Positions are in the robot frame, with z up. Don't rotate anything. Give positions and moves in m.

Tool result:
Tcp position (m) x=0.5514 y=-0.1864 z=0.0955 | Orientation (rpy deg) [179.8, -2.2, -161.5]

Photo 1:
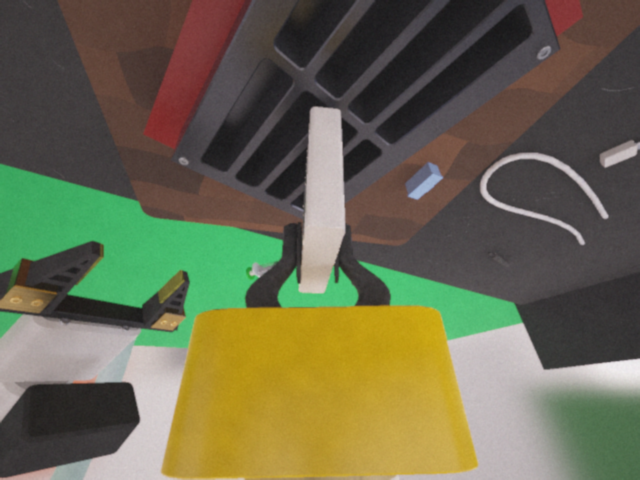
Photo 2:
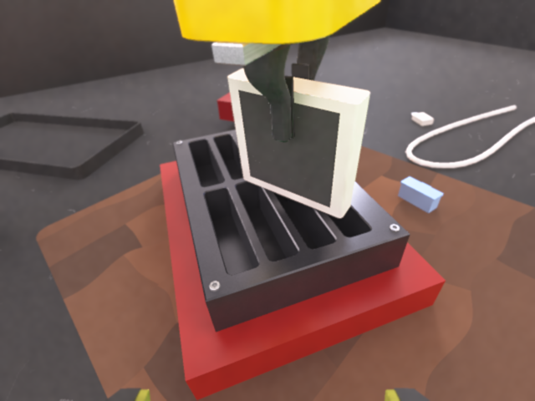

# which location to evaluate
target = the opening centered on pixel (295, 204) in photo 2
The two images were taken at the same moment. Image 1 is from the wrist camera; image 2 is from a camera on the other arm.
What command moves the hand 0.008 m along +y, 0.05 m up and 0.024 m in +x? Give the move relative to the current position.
x=0.0240 y=0.0080 z=0.0500
